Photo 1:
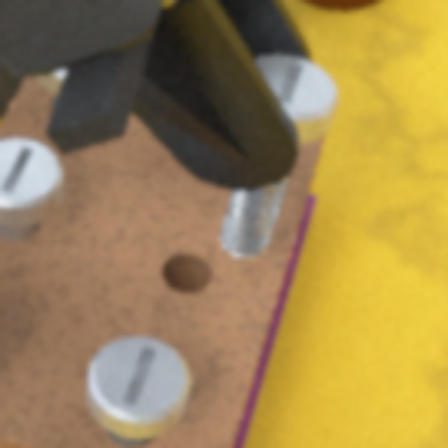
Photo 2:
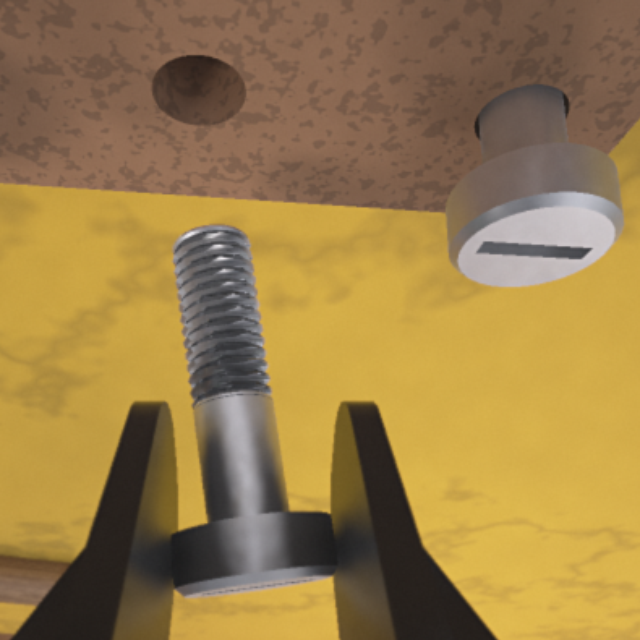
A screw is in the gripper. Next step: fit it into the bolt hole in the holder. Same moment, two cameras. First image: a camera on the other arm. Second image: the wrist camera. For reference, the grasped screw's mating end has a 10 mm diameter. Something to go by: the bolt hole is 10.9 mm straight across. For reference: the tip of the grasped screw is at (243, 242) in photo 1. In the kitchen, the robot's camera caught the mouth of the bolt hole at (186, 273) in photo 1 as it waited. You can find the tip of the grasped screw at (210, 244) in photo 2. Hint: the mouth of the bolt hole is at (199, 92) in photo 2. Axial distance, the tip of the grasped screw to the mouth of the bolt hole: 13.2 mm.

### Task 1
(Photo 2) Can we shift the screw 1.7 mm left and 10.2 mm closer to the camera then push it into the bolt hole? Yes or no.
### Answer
No. Swing the screw's tail end 8° left, pivoting on its tip. Then make that move, and push it straight in.
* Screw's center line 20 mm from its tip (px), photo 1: (264, 172)
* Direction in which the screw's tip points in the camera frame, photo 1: [-0.17, 0.73, 0.66]
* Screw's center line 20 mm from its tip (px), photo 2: (231, 396)
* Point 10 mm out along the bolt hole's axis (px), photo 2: (197, 168)
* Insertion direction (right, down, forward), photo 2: [0.00, -0.97, 0.23]
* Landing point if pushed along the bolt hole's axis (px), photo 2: (211, 152)
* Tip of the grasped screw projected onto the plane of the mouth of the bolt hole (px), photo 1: (234, 279)
